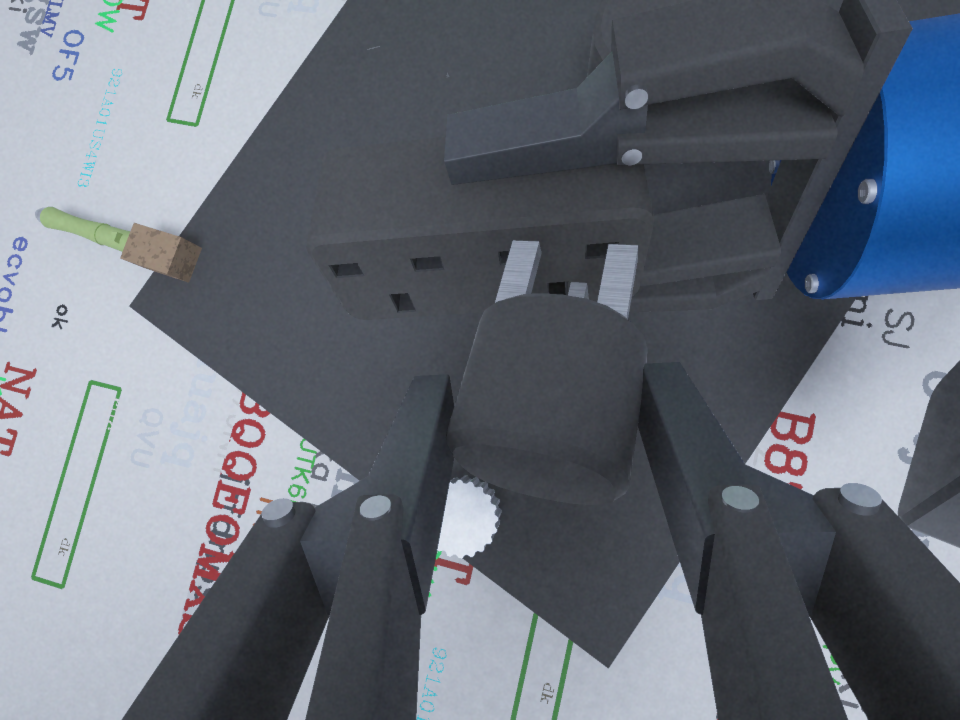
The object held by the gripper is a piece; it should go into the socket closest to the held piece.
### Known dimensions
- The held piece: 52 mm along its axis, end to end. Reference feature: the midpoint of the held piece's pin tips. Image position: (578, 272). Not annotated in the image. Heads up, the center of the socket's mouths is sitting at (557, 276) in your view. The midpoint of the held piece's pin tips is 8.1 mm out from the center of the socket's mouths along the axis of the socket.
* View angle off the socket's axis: 53.8°
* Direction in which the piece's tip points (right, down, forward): [0.25, -0.88, 0.41]
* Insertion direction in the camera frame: [0.01, -0.89, 0.46]
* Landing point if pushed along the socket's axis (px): (575, 246)
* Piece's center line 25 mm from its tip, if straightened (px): (586, 363)

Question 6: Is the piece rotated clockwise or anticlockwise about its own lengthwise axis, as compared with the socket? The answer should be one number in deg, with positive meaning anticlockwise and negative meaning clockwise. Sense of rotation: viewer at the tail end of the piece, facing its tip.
6.9

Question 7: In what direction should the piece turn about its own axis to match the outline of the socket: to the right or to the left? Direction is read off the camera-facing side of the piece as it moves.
Right

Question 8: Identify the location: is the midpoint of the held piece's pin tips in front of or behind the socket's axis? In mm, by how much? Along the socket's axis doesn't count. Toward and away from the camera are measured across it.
12 mm in front

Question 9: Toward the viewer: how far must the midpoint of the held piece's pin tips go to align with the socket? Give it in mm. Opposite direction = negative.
-12

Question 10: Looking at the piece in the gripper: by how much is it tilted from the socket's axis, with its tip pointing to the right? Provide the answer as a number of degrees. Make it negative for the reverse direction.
14.4

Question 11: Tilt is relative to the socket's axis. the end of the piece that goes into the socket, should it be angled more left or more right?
left
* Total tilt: 14.4°
